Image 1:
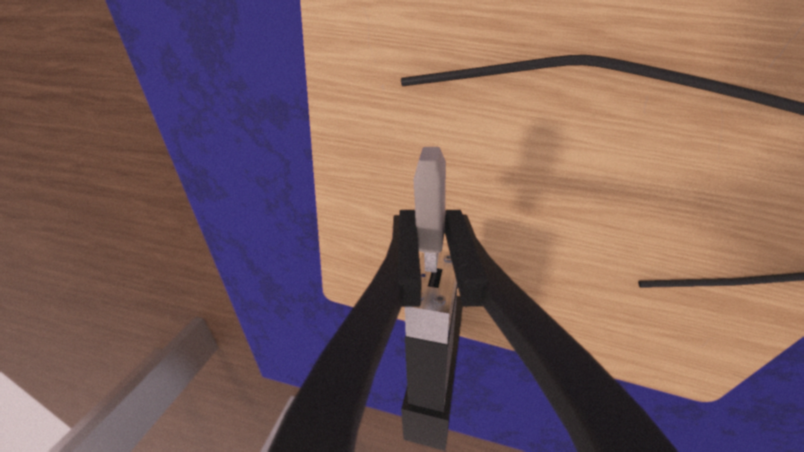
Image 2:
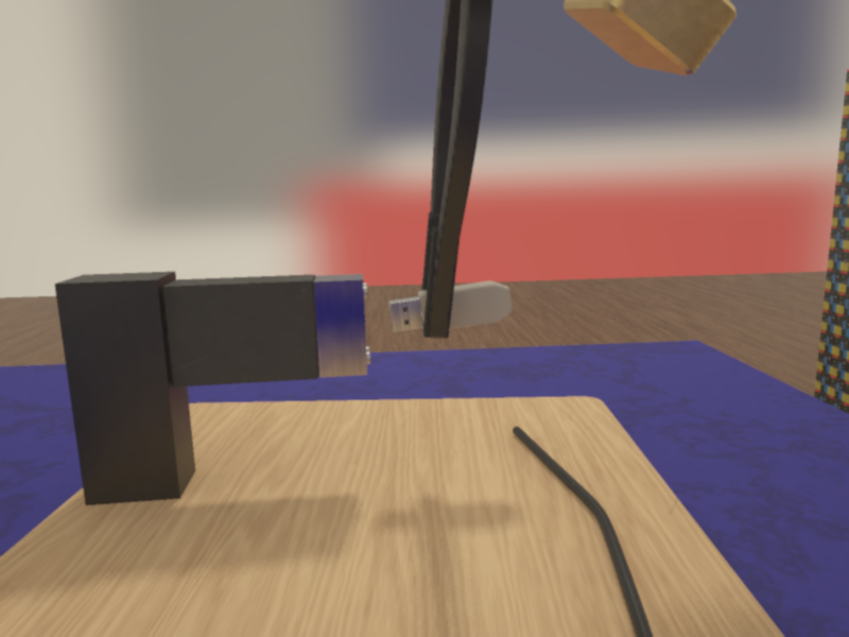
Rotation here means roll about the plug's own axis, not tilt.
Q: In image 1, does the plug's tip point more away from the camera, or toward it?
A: Away
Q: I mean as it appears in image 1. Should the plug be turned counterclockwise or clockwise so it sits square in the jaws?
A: Counterclockwise
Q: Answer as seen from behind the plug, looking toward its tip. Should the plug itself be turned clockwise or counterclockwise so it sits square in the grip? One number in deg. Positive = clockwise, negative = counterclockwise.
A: -11
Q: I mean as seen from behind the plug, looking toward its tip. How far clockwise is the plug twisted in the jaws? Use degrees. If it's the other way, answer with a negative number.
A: 11
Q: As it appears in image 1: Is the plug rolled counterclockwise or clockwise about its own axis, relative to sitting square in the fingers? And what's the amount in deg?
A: 11° clockwise
